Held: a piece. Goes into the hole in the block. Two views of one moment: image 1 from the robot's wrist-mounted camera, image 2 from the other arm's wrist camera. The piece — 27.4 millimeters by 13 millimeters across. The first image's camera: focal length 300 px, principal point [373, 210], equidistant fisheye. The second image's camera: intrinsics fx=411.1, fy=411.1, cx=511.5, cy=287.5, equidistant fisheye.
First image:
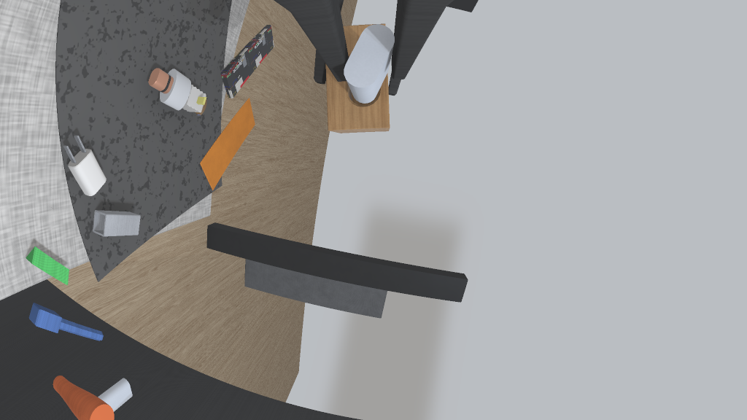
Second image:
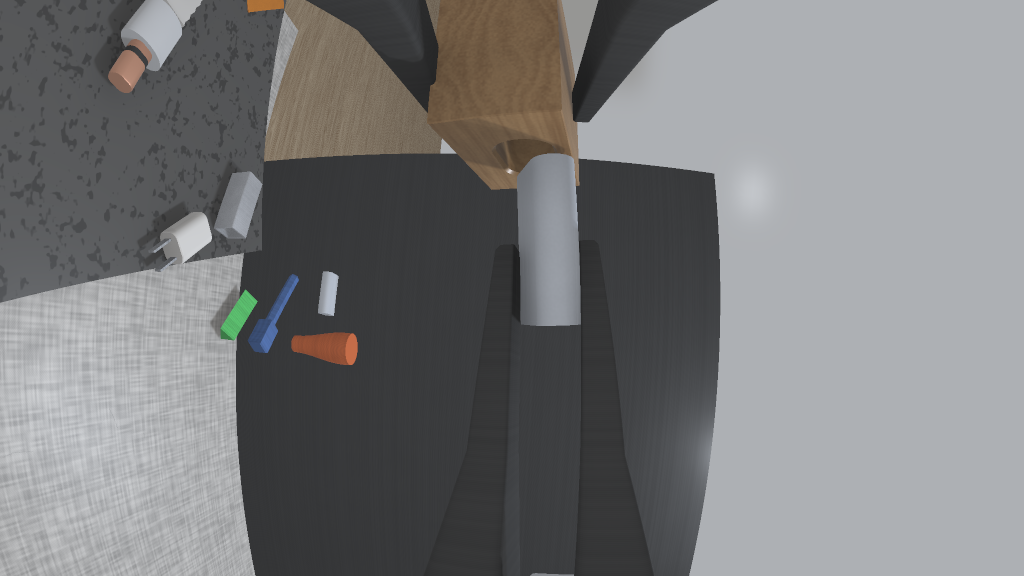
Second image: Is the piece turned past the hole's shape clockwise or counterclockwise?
clockwise
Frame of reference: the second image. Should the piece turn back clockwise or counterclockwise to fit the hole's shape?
counterclockwise
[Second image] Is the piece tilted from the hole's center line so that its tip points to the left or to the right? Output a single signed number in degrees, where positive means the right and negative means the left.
-2
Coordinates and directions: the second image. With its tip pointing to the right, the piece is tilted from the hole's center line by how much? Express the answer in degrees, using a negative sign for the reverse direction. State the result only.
-2
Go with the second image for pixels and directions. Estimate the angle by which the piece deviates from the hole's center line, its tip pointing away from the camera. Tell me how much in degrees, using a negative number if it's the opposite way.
0
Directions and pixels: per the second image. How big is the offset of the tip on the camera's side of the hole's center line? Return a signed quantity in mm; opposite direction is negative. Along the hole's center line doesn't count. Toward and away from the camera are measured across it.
-1.4
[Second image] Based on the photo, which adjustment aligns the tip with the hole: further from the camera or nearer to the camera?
nearer
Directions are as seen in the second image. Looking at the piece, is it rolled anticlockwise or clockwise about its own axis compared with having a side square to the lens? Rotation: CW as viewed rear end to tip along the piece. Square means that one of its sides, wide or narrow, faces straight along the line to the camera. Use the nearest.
clockwise
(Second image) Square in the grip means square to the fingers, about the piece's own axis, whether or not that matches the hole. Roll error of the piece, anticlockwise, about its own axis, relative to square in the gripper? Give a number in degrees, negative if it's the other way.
-27
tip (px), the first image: [370, 79]
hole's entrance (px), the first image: [362, 77]
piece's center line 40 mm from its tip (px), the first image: [369, 59]
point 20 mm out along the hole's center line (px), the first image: [359, 68]
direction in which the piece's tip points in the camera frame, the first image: [0.00, -0.22, 0.97]
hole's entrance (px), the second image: [528, 160]
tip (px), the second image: [544, 169]
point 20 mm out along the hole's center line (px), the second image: [528, 223]
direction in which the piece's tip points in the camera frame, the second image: [-0.02, -1.00, 0.06]
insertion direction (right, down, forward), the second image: [0.01, -1.00, 0.06]
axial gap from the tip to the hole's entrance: 2.5 mm
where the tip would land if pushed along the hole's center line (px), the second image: [543, 162]
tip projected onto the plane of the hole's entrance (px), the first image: [370, 80]
